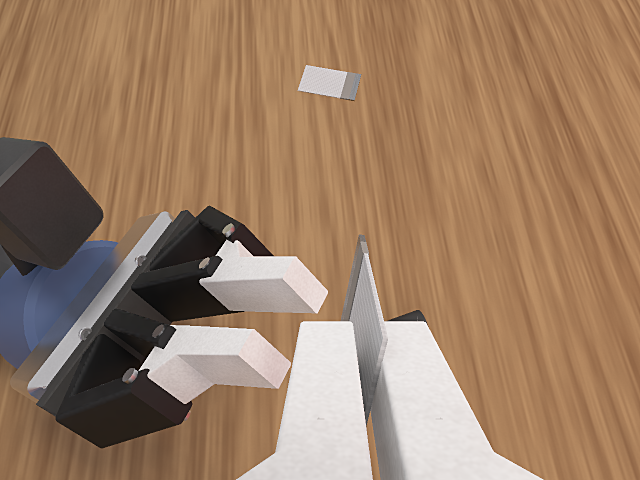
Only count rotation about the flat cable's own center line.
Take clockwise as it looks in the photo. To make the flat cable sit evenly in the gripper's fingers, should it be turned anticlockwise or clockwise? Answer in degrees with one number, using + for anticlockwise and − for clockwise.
+10
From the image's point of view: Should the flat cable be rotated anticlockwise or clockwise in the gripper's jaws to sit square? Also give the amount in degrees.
10° anticlockwise
